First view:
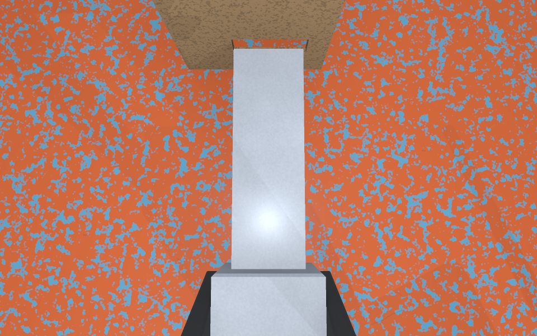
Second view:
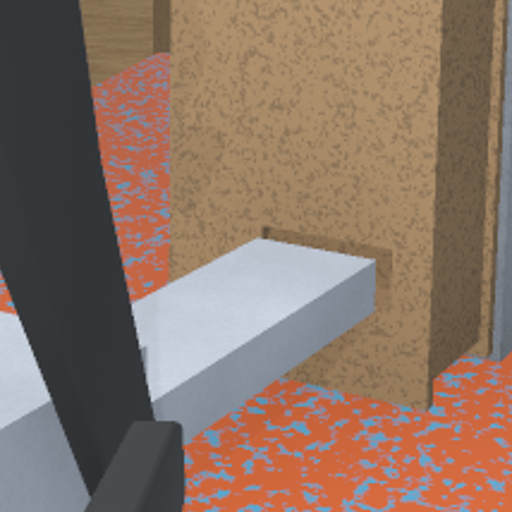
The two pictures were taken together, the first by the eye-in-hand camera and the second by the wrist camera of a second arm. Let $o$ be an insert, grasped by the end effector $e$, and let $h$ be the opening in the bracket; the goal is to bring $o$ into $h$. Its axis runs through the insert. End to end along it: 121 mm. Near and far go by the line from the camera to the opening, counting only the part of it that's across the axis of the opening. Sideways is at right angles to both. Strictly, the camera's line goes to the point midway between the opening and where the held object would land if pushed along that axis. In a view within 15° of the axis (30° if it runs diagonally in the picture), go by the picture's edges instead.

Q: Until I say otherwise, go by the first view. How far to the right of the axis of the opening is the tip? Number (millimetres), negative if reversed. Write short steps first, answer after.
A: Tip at (268, 54), opening at (269, 46)
Gap along the axis ≈ 3.1 mm
Pushed straight in, it lands at (268, 46)
Its miss has a component of 1.5 px to the left
Scale that way ≈ 2.48 px/mm
Offset = 1.5 / 2.48 = 0.6 mm
So: -0.6
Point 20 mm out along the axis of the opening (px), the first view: (269, 94)
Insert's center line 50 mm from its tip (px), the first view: (268, 177)
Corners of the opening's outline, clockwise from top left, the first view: (231, 39), (308, 39), (305, 53), (234, 53)
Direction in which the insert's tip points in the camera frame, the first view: [0.00, -0.99, 0.12]
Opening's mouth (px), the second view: (325, 269)
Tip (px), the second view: (315, 274)
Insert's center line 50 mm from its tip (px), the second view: (173, 359)
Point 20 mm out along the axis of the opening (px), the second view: (274, 299)
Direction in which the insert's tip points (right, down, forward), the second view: [0.40, -0.16, 0.90]
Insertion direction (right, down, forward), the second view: [0.40, -0.16, 0.90]
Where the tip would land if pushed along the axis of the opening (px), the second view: (322, 269)
